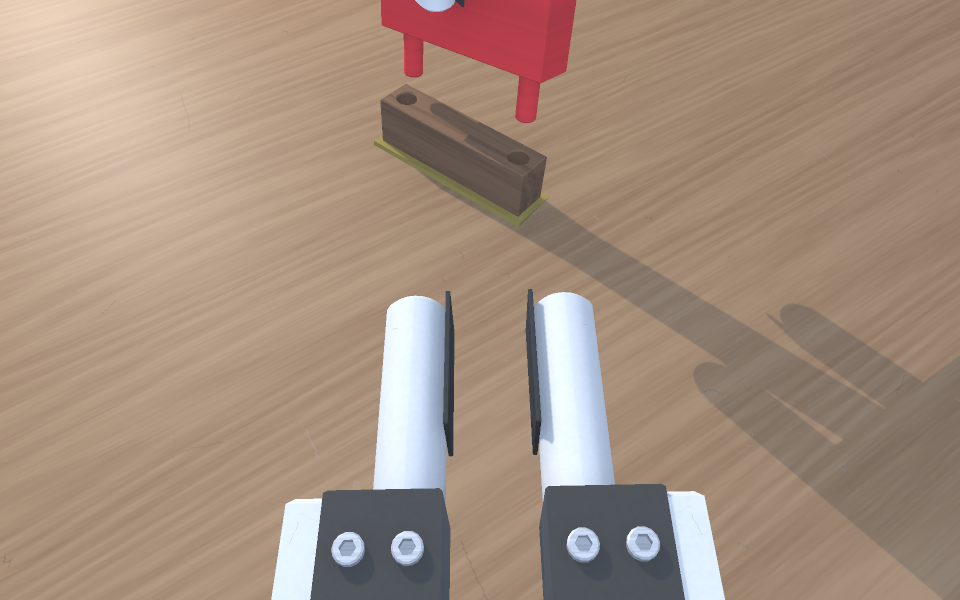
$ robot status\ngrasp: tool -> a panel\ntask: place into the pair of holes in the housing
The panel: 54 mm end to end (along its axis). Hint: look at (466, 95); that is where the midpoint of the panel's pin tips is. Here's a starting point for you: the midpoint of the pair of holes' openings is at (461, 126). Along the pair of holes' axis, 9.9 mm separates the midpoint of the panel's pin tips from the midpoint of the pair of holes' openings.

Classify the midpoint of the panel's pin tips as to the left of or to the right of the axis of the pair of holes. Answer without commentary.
Right
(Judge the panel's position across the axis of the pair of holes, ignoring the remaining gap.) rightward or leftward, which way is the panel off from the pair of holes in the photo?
rightward
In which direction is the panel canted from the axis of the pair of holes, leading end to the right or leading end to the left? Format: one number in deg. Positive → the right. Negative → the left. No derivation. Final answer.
0
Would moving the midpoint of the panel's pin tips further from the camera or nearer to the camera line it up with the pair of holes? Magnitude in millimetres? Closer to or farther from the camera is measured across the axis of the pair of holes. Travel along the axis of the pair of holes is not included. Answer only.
3.1 mm nearer
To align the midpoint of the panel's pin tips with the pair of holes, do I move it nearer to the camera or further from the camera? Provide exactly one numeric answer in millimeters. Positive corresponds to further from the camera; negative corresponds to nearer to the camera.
-3.1
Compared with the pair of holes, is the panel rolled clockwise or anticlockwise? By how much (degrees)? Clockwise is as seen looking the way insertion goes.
2° clockwise
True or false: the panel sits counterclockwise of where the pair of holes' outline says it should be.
False.
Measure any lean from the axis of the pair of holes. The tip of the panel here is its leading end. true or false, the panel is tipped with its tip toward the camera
true
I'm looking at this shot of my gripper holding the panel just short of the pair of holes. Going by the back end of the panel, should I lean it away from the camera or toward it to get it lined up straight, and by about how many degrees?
Toward the camera, 11°
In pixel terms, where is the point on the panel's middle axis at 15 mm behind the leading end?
(469, 50)
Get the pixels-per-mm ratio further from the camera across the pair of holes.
1.8
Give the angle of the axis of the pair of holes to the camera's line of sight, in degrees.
54
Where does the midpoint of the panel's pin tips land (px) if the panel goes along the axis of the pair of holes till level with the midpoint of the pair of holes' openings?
(465, 121)
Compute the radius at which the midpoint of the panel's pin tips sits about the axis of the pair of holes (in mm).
3.4
